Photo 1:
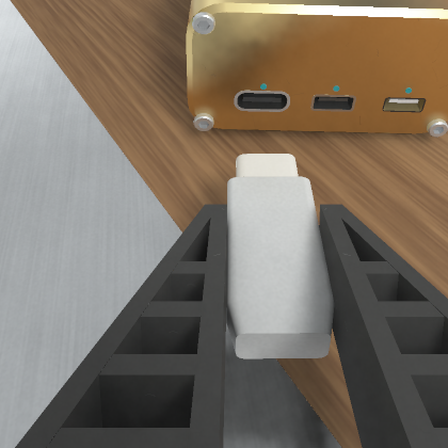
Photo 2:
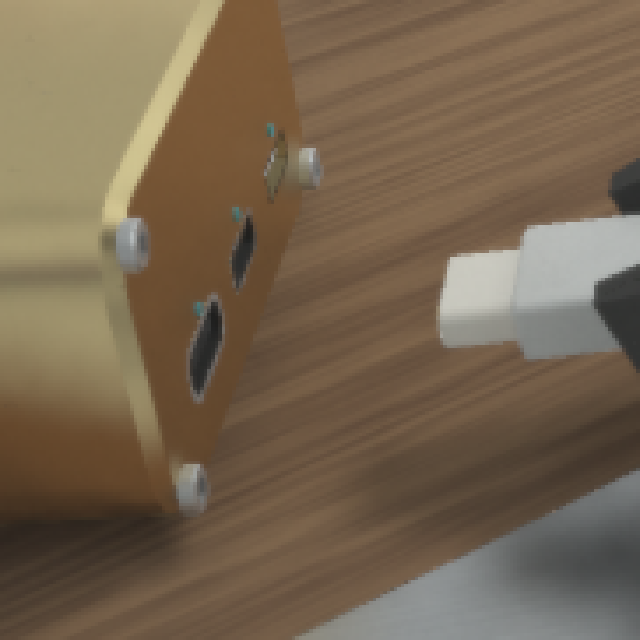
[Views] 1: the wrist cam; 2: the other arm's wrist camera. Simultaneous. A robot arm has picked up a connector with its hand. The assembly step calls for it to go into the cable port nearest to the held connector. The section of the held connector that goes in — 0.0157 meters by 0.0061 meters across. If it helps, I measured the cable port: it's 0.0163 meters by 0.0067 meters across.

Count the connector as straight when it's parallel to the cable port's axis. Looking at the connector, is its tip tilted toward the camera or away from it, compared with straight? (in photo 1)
away
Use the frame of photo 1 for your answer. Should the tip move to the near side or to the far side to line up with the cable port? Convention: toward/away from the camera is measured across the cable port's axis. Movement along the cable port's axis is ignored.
Far side
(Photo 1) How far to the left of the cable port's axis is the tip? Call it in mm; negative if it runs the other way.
0
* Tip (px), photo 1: (265,161)
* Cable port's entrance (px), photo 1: (262,101)
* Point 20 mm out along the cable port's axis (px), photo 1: (265,144)
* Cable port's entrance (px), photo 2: (206,347)
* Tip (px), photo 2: (447,302)
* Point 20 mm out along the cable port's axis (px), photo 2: (359,338)
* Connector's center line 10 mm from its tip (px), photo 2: (523,293)
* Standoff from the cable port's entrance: 33 mm
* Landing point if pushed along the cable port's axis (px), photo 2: (195,315)
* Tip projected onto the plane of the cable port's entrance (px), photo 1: (259,86)
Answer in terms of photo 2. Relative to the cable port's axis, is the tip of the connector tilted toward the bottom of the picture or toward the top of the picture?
Down
